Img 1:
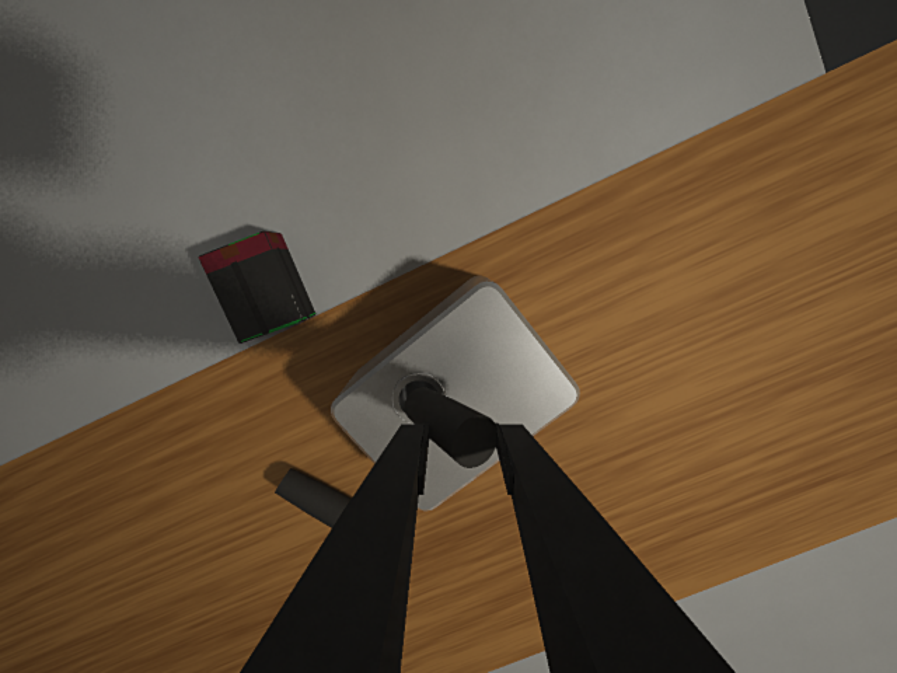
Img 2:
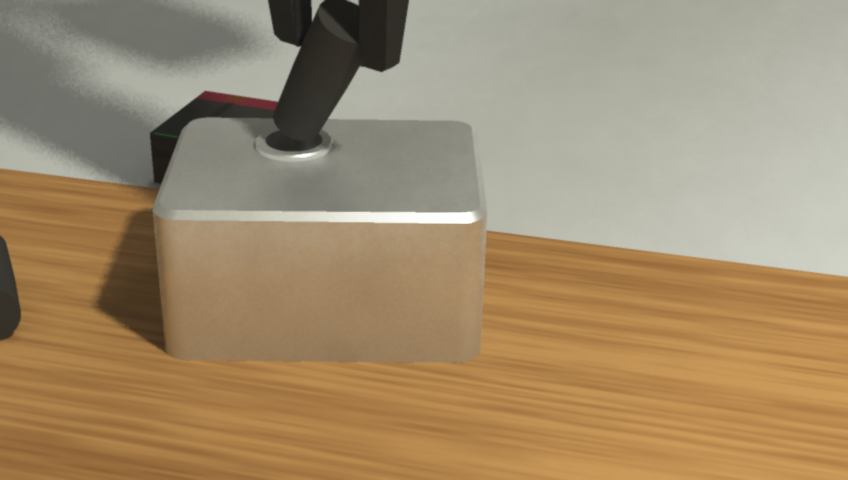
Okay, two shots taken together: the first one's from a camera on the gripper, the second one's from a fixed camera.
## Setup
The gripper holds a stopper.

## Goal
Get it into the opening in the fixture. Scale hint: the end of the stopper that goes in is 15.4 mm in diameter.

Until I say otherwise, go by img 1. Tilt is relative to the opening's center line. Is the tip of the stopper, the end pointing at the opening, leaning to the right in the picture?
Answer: No
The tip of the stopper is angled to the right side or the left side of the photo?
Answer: It is angled to the left side.
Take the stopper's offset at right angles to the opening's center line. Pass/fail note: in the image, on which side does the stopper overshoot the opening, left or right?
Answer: Right
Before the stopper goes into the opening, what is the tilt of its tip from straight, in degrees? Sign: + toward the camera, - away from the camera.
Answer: -8°
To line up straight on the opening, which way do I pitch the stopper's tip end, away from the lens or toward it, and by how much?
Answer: Toward the lens, 8°
